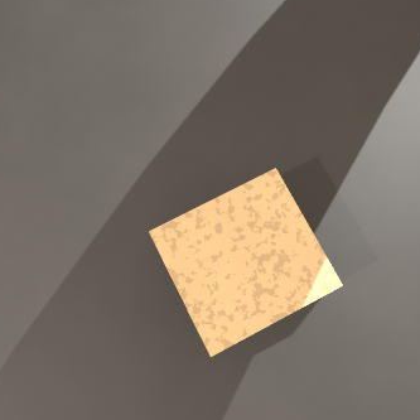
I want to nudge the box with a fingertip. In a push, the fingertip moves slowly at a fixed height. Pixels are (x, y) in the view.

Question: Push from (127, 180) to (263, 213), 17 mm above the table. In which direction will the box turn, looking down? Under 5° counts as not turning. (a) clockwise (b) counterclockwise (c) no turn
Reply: a
